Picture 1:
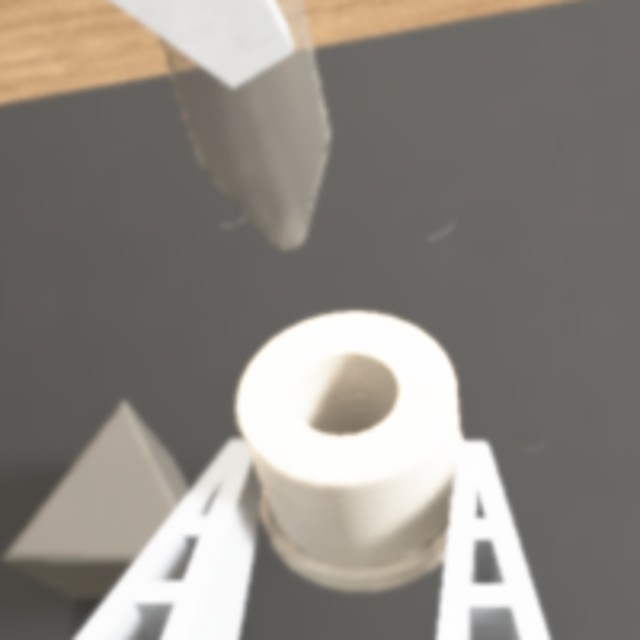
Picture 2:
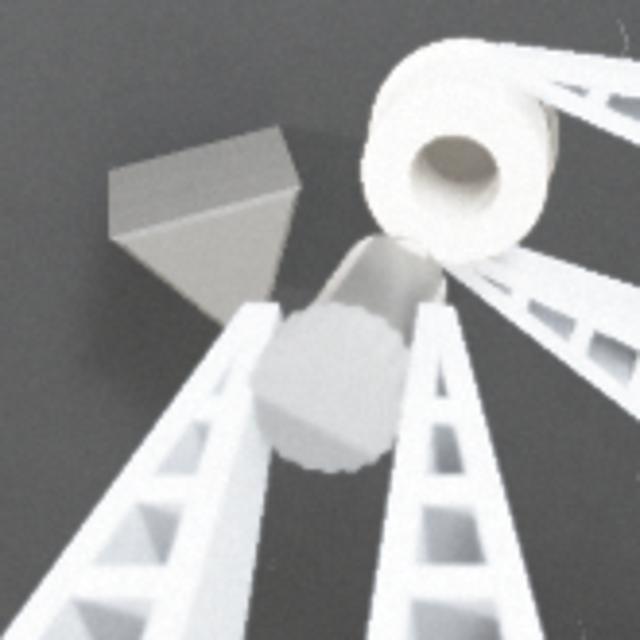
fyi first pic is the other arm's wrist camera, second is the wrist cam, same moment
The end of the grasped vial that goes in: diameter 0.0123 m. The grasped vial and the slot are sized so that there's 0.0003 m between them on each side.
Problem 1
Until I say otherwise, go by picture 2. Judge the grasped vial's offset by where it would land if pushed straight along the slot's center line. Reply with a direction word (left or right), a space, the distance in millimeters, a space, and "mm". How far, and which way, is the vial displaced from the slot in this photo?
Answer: left 2.7 mm
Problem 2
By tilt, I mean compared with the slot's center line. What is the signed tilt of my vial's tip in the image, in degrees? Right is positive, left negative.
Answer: 6°
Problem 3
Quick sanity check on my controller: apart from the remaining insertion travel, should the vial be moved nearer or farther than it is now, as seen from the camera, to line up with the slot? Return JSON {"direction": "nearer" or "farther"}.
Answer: {"direction": "nearer"}
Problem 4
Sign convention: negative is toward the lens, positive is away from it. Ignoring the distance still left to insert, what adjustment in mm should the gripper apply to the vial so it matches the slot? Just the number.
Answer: -2.8
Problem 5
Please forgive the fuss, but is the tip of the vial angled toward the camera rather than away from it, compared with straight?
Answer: Yes
